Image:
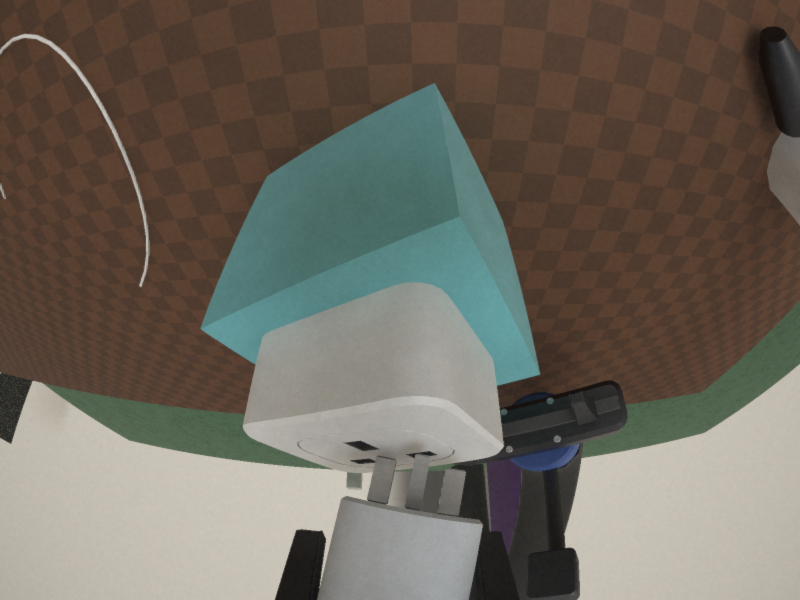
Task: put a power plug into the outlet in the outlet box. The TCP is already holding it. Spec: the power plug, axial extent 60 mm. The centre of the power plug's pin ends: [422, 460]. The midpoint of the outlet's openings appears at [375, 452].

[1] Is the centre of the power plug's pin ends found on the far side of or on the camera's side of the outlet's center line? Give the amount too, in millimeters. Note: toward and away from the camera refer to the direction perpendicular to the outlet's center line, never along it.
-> camera's side, 5.5 mm
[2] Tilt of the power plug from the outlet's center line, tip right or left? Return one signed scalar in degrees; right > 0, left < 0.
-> 11
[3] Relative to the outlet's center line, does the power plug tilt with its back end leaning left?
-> yes
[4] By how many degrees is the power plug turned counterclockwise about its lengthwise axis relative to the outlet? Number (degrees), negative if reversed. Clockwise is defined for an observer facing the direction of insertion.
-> -28
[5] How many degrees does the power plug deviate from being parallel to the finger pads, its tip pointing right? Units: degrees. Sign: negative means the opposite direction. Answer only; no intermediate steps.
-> 11
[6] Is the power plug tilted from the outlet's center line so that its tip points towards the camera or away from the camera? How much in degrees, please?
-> towards, 6°
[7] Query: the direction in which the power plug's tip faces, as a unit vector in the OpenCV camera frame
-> [0.19, -0.83, 0.52]
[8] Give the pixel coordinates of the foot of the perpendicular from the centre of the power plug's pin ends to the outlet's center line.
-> [375, 463]
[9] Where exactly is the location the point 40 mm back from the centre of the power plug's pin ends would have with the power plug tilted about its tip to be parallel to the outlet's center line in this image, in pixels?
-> [423, 595]
